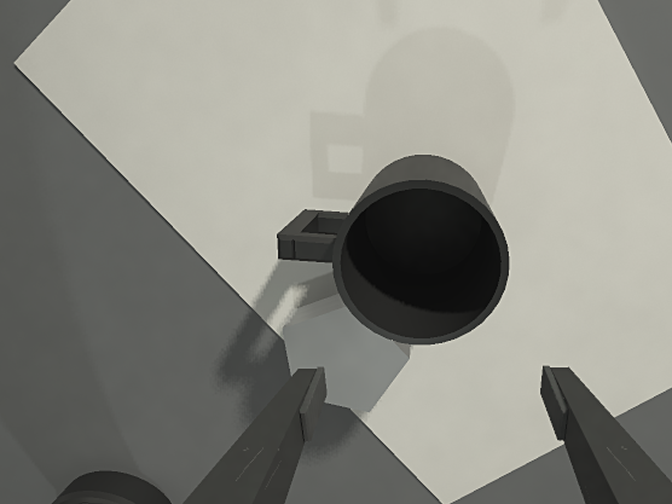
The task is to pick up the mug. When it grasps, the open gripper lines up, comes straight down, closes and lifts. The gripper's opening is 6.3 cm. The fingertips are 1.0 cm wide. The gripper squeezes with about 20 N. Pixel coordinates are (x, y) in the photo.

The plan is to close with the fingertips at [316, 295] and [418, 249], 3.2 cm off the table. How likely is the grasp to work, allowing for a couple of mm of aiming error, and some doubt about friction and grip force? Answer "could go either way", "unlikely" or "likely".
likely
